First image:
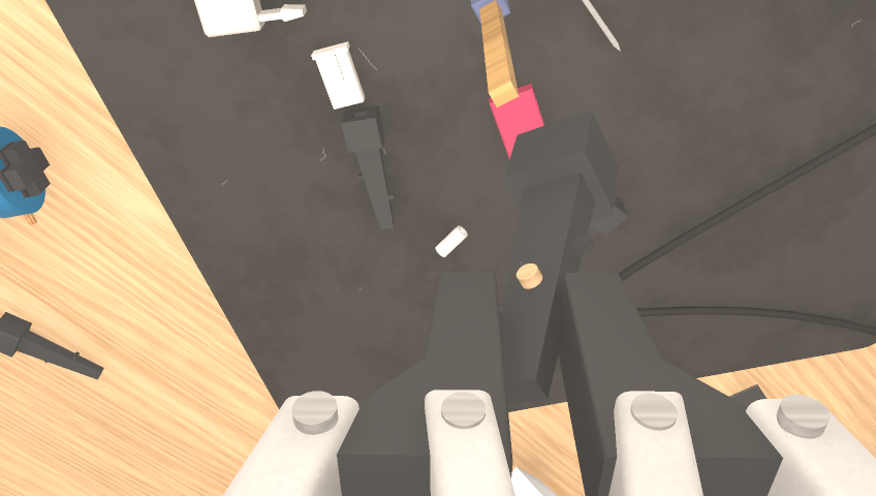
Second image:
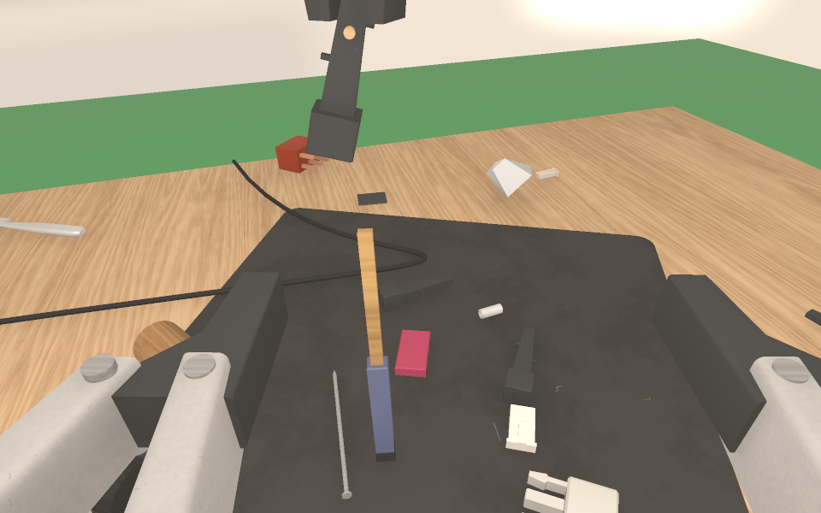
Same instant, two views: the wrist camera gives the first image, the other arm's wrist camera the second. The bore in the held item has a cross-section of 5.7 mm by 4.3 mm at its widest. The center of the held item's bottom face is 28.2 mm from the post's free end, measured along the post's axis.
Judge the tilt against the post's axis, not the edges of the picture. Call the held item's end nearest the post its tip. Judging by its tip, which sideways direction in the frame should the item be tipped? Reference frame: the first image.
Left
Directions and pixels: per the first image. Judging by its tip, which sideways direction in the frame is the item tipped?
Right
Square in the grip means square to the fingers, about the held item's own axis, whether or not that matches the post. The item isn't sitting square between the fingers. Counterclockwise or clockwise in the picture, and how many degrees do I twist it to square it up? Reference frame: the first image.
Clockwise, 30°
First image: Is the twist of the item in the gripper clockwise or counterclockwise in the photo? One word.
counterclockwise
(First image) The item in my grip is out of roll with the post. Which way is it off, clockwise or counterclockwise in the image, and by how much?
Clockwise, by 2°.
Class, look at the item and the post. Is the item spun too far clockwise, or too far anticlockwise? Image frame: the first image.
clockwise
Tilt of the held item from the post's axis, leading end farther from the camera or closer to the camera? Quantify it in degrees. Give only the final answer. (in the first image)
closer, 4 degrees
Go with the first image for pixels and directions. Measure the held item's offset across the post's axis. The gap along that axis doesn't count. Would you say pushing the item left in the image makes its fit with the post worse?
No
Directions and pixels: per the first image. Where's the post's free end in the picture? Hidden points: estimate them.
(503, 94)
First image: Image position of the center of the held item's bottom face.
(567, 152)
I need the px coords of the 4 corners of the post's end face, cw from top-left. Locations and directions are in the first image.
(488, 92), (510, 80), (518, 96), (496, 107)
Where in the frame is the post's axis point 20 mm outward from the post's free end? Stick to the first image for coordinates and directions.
(509, 134)
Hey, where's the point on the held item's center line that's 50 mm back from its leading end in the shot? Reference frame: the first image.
(524, 365)
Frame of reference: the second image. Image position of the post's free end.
(364, 231)
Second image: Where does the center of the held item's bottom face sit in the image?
(331, 150)
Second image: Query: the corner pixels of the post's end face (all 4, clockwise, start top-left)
(357, 228), (372, 228), (372, 234), (357, 234)
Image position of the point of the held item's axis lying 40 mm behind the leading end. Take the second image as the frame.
(352, 16)
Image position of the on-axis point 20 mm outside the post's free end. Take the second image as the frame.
(360, 178)
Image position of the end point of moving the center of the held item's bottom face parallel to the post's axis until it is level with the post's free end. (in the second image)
(341, 225)
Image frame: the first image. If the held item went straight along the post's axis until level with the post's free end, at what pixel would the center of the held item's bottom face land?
(549, 93)
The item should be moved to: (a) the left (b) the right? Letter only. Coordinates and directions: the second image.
b
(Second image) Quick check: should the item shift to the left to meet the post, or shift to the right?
It should shift to the right.
